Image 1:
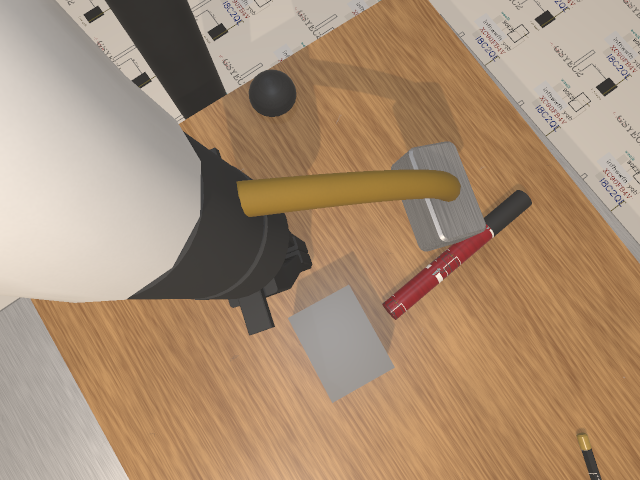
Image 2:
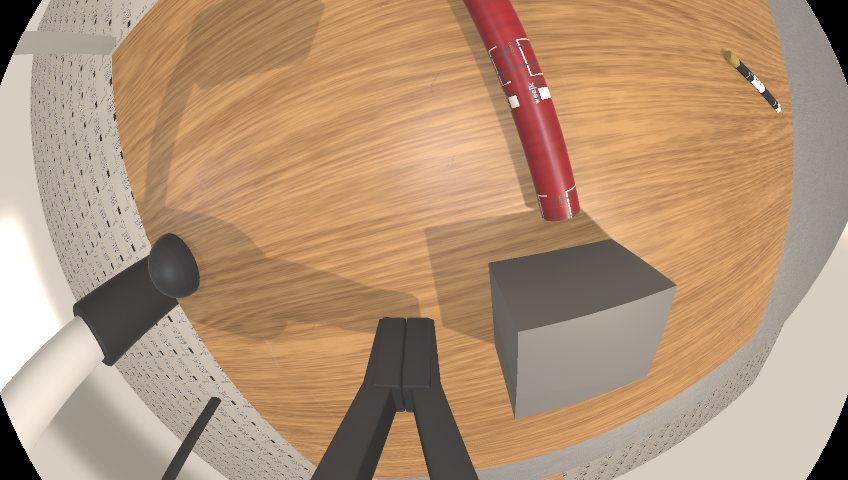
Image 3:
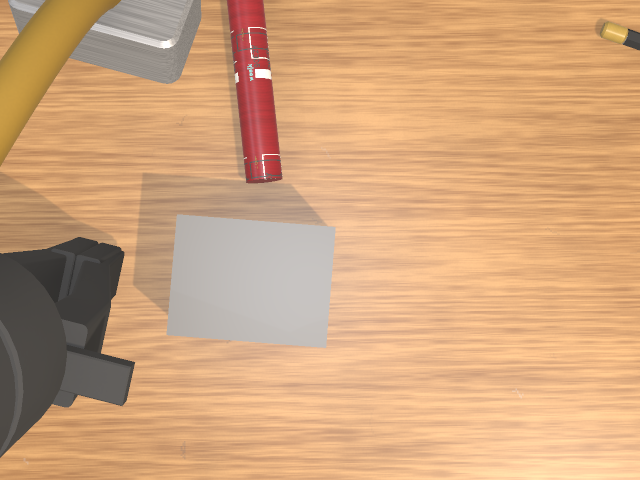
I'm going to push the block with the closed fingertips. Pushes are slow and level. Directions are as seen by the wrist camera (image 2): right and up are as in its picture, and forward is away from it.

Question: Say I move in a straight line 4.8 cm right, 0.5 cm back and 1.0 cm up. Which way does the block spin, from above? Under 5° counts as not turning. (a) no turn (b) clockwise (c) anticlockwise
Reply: a
